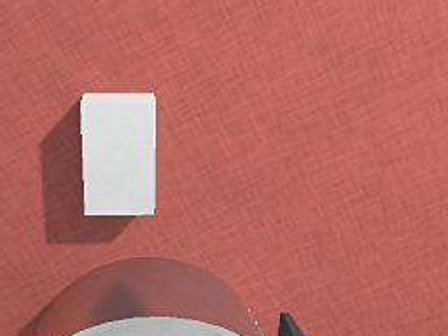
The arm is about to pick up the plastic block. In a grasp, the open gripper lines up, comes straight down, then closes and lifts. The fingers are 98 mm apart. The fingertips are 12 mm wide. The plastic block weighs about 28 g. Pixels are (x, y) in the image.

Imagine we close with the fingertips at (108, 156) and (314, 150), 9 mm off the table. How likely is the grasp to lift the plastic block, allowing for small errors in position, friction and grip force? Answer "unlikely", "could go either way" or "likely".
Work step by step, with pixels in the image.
Way in: a finger hits the plastic block at (108, 173).
Answer: unlikely
